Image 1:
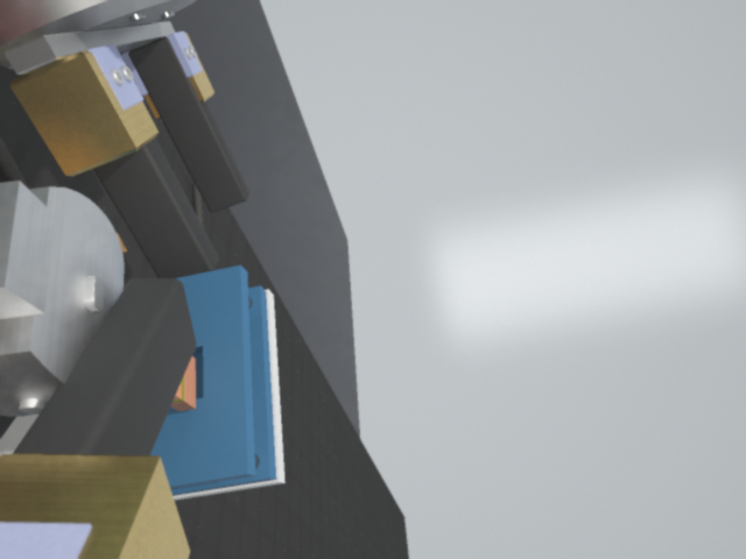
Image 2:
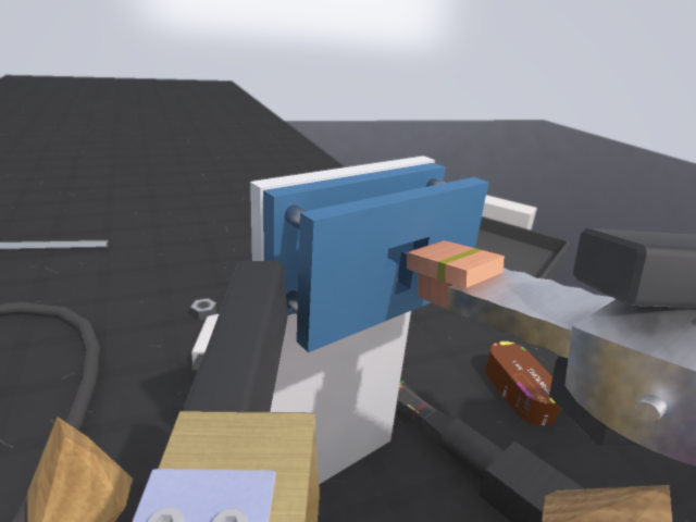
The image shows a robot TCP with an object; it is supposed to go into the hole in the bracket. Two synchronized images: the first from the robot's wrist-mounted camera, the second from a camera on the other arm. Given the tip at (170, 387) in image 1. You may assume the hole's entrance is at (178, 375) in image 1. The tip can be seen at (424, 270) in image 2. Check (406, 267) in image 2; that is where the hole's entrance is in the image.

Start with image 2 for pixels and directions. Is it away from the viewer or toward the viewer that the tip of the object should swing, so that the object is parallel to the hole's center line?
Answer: toward
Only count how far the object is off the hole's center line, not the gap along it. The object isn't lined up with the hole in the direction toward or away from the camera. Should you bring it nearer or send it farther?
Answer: Nearer
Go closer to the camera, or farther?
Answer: Closer.
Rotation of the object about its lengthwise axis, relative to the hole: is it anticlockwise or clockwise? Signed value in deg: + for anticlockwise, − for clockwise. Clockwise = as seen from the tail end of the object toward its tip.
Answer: 0
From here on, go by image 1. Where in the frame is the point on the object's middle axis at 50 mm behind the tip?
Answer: (89, 330)
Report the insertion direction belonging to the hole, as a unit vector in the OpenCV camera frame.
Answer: [0.18, 0.39, 0.90]
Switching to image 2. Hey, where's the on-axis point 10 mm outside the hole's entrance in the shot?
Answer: (432, 283)
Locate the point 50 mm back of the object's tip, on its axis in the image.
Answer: (608, 332)
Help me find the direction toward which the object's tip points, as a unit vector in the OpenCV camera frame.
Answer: [-0.62, -0.23, 0.75]
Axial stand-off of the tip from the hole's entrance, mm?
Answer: 3 mm
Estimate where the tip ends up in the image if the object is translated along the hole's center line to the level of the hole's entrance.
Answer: (416, 265)
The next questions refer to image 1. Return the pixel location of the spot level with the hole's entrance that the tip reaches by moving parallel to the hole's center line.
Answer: (176, 390)
